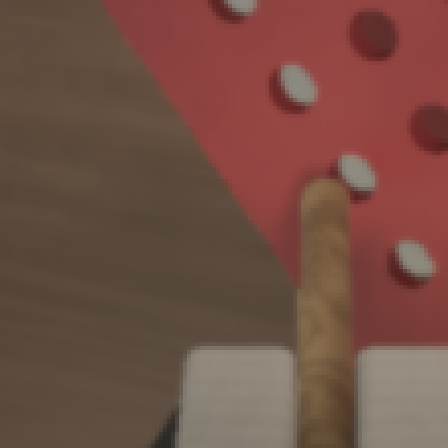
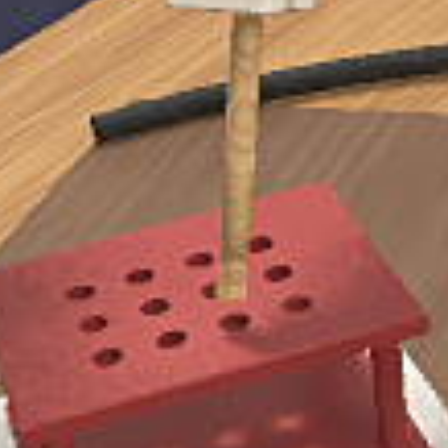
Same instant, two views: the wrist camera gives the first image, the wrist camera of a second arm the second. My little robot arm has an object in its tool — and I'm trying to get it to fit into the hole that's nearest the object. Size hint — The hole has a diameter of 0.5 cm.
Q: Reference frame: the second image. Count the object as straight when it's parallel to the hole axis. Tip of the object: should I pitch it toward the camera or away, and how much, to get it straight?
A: Away, 18°

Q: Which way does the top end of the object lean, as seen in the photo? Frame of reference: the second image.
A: Right

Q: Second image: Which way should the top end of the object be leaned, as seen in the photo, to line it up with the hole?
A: Left

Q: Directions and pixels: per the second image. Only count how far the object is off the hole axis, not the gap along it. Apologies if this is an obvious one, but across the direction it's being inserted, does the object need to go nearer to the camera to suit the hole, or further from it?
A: further
